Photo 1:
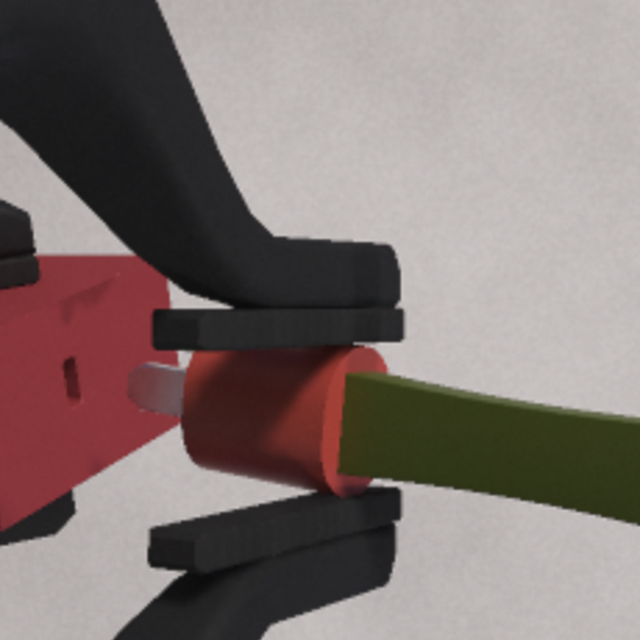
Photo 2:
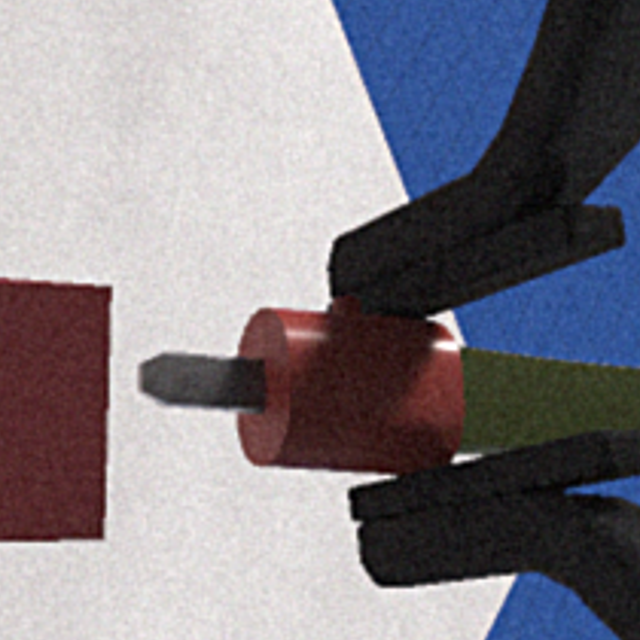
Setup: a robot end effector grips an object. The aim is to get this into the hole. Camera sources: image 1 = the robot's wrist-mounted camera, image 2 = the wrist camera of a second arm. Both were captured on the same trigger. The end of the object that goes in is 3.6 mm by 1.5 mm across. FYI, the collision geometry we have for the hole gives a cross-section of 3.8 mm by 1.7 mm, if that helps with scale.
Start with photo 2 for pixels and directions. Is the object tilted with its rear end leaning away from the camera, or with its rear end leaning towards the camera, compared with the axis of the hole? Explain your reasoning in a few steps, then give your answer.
Tip at (139, 377)
30 mm back along its center line: (559, 408)
If it were straight, that would be at (533, 379)
The difference has a component of 27.9 px towards the camera
At about 9.6 px/mm, that's 27.9 / 9.6 = 2.9 mm
Its rear end leans asin(2.9 / 30) = 6° that way, so its tip points away from the camera
Final answer: towards

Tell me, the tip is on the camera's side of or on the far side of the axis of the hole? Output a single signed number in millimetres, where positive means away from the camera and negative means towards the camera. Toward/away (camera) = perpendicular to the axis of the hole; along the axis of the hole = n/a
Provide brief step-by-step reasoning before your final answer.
Photo 2: tip at (139, 377), hole at (37, 385)
Photo 1: tip at (131, 383), hole at (73, 382)
Let g be the gap along the axis, d the offset away from photo 2's camera, and s the offset downward in photo 2
s ≈ -0.5 mm
In photo 2 it looks 6.6 mm out along the axis: 0.92 g - 0.38 d = 6.6
In photo 1 it looks 4.3 mm out along the axis: 0.8 g + 0.58 d + 0.16 s = 4.3
Solving: g = 6.6 mm, d = -1.5 mm
Final answer: -1.5

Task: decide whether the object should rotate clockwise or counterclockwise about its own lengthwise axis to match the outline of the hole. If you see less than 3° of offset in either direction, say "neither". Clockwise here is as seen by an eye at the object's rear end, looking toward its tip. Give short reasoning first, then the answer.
Across its tip, its midline runs from (139, 362) to (140, 392)
Matched to the hole, that would run from (141, 362) to (138, 392)
So it's rolled about 15° clockwise
Final answer: counterclockwise

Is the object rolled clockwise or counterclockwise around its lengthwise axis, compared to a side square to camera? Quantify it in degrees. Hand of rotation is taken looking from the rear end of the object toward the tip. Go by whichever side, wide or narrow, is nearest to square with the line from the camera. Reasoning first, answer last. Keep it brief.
Across its tip, its midline runs from (139, 362) to (140, 392)
Square to the camera, that would run from (140, 362) to (138, 392)
So it's rolled about 12° clockwise
Final answer: clockwise, 12°

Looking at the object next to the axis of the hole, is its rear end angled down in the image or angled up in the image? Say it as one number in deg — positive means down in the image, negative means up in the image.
+4

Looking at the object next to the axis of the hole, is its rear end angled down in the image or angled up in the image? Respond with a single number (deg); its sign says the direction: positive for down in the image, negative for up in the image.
+4
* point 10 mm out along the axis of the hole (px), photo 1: (179, 387)
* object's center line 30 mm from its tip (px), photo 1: (480, 442)
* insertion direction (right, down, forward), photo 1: [-0.87, -0.01, 0.50]
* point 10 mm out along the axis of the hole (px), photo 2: (178, 385)
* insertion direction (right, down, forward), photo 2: [-0.96, -0.02, -0.29]
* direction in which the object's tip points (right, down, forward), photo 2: [-0.98, -0.08, -0.19]
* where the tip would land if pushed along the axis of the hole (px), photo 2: (45, 377)
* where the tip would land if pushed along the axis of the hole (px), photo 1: (62, 379)

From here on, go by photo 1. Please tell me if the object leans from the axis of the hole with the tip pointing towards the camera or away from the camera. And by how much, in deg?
away, 4°

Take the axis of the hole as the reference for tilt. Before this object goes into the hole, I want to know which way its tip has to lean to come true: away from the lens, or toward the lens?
Toward the lens

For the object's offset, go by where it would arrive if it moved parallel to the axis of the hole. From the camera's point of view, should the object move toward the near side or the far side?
Toward the far side.
